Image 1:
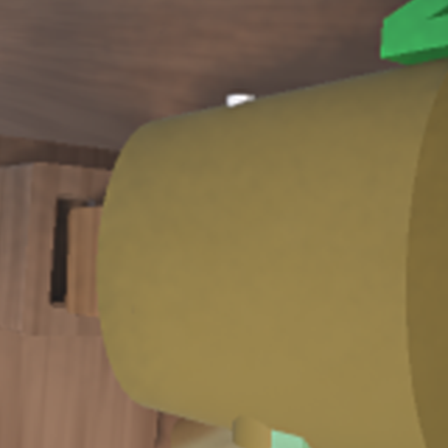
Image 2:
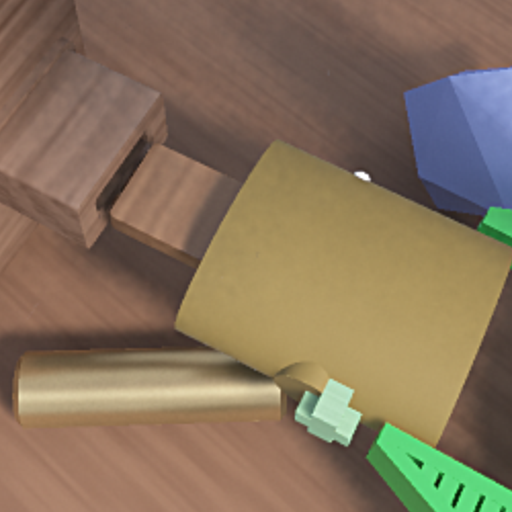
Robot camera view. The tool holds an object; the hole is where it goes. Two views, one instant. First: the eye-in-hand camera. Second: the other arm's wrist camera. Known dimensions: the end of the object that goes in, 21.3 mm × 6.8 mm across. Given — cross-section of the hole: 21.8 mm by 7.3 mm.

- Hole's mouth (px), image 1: x=72, y=251
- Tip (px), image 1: x=81, y=261
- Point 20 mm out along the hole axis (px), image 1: x=123, y=255
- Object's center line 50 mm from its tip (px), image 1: x=256, y=266
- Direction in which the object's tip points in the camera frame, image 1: [-0.54, -0.01, 0.84]
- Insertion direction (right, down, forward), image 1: [-0.49, -0.04, 0.87]
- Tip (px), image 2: x=132, y=183
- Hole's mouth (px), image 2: x=125, y=170
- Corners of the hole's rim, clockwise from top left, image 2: x=149, y=127, x=151, y=143, x=101, y=214, x=97, y=199
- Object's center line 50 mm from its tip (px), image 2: x=327, y=277
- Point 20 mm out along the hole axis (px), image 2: x=199, y=207
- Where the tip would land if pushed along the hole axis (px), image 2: x=121, y=177
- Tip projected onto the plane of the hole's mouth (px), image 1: x=73, y=260

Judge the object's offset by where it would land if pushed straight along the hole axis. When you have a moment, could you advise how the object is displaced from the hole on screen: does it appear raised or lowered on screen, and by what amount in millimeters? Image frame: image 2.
Lowered, 1.9 mm

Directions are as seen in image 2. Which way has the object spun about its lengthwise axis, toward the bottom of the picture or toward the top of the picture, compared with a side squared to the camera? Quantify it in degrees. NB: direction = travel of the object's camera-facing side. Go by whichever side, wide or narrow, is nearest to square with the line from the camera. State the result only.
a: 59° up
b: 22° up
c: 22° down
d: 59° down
b

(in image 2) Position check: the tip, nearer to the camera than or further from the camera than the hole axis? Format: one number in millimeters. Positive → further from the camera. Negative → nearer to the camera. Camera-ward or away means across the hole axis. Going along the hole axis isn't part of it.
-0.2

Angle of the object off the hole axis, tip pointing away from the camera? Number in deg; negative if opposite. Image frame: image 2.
-4

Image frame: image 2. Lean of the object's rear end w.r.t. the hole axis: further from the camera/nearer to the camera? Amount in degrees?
Further, 4°

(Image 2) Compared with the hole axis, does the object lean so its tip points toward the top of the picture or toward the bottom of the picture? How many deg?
Down, 1°

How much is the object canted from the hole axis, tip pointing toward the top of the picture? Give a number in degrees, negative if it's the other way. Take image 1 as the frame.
-2
